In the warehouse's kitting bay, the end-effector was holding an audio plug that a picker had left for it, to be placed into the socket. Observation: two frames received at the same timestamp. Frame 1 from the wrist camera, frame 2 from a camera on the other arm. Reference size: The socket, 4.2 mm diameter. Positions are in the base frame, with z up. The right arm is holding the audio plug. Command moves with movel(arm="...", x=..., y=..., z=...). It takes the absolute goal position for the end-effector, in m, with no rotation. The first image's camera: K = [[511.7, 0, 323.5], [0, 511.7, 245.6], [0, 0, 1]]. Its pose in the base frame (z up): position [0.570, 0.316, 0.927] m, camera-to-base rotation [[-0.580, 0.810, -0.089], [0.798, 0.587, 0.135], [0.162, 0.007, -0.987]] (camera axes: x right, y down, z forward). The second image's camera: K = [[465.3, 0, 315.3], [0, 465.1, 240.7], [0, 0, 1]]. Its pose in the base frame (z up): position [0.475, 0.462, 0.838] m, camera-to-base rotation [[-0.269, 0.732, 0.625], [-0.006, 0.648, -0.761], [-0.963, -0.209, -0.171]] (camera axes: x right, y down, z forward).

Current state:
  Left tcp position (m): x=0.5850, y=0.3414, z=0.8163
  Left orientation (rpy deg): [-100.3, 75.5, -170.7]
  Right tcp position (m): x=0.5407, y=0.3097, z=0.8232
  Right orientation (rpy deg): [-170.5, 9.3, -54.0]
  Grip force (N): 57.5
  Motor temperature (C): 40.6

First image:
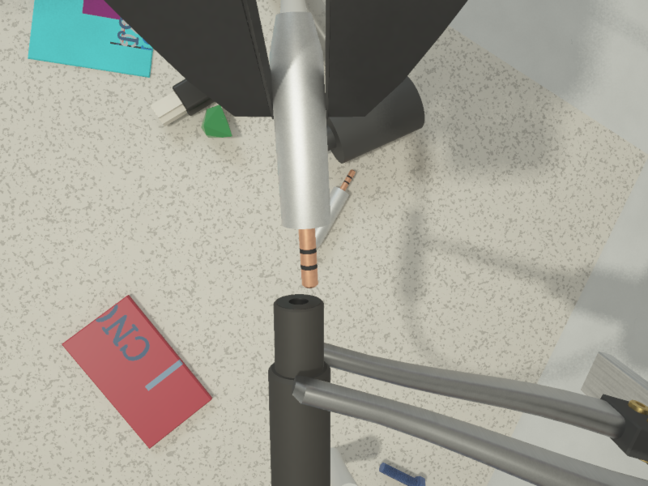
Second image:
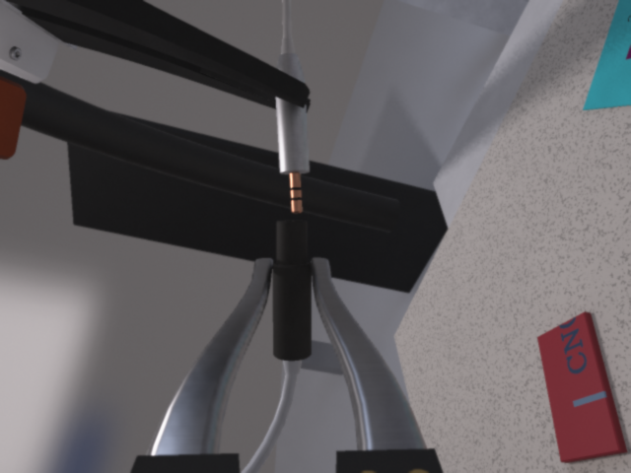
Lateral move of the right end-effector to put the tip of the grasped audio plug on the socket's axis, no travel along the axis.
movel(arm="right", x=0.5427, y=0.3078, z=0.8248)
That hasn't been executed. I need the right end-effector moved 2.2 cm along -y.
movel(arm="right", x=0.5407, y=0.2877, z=0.8232)
